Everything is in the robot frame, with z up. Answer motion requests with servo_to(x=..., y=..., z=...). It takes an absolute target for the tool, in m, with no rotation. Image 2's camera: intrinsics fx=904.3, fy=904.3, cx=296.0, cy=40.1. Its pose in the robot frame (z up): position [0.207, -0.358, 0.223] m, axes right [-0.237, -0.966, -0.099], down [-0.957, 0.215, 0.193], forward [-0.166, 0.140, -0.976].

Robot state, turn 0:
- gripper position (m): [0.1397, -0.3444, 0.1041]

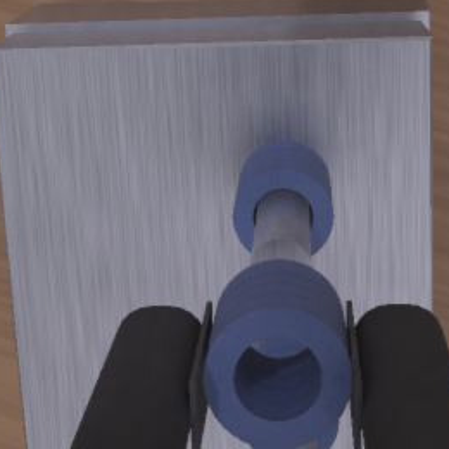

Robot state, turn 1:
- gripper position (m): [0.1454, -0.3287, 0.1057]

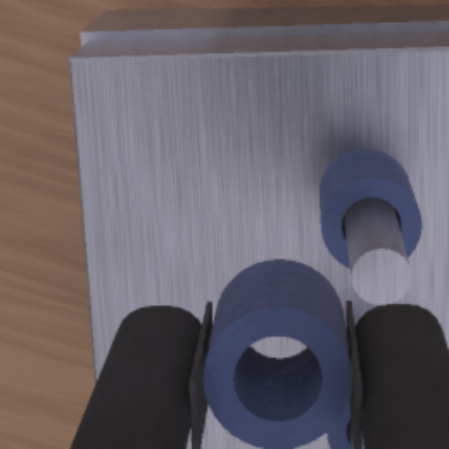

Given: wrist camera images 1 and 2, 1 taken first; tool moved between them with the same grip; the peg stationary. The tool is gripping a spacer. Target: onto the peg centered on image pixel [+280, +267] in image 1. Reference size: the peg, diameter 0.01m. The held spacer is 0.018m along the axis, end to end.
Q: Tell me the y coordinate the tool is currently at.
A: -0.3287
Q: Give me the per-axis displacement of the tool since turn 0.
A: [0.0057, 0.0157, 0.0016]
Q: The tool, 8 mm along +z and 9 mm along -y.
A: servo_to(x=0.1454, y=-0.3377, z=0.1137)
